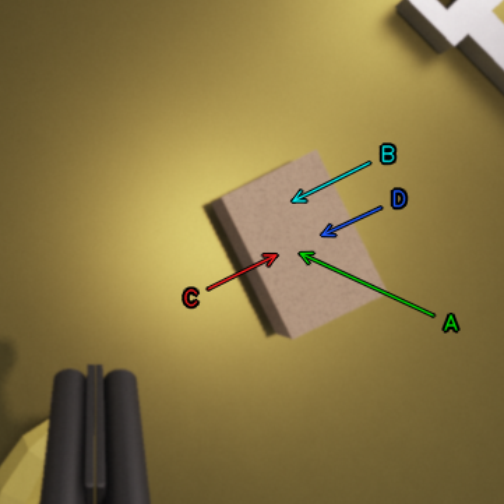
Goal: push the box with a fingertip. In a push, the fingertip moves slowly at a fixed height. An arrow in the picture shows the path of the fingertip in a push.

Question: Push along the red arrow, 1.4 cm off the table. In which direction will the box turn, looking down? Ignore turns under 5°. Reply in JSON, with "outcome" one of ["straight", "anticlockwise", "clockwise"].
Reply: {"outcome": "straight"}
